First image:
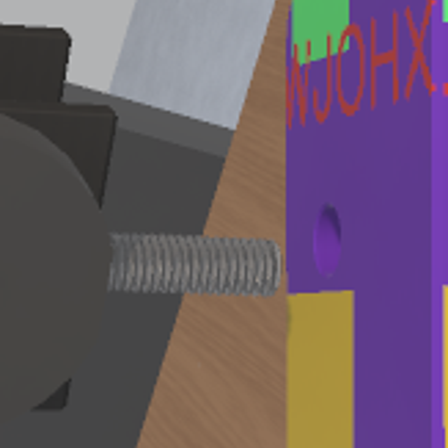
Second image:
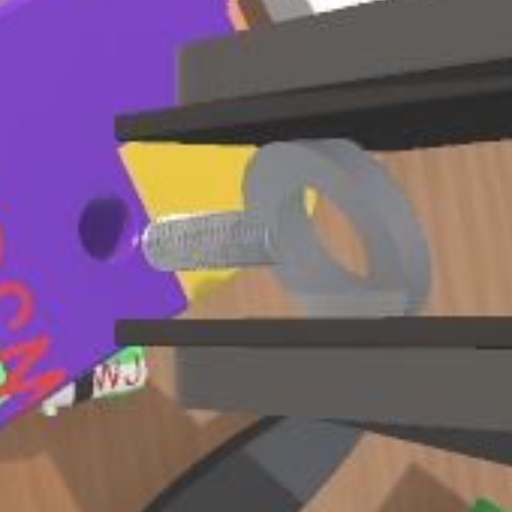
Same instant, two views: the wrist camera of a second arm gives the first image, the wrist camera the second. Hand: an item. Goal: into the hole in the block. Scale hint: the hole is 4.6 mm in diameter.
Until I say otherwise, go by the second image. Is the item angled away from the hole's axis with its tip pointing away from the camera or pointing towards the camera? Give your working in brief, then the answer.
Tip at [165, 243]
20 mm back along its center line: [345, 232]
If it were straight, that would be at [352, 227]
The difference has a component of 7.4 px towards the camera
At about 13.2 px/mm, that's 7.4 / 13.2 = 0.6 mm
Its tail end leans asin(0.6 / 20) = 2° that way, so its tip points away from the camera
=> Away

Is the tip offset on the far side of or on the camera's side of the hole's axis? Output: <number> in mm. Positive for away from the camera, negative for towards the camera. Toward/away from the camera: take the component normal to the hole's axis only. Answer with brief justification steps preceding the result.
The second image: tip at [165, 243], hole at [108, 229]
The first image: tip at [272, 268], hole at [327, 240]
Let g be the gap along the axis, d the offset away from the second image's camera, and s the offset downward in the second image
s ≈ 1.3 mm
In the second image it looks 3.8 mm out along the axis: 0.55 g + 0.83 d - 0.01 s = 3.8
In the first image it looks 3.6 mm out along the axis: 0.93 g + 0.13 d + 0.34 s = 3.6
Solving: g = 3.0 mm, d = 2.6 mm
=> 2.6
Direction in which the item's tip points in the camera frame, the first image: [0.98, 0.03, 0.21]
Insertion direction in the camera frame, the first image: [0.98, 0.00, 0.21]
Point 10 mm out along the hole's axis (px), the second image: [192, 221]
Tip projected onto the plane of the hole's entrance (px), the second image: [140, 245]
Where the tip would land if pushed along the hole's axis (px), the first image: [314, 268]
